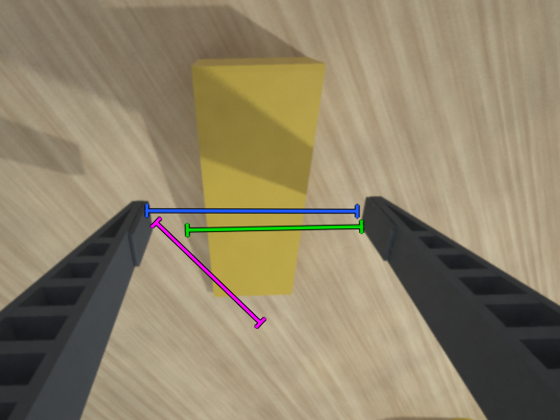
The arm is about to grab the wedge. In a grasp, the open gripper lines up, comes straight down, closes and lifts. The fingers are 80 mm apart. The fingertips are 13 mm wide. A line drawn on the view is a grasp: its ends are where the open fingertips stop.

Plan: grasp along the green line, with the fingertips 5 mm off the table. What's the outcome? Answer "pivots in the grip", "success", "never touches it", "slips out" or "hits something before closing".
success
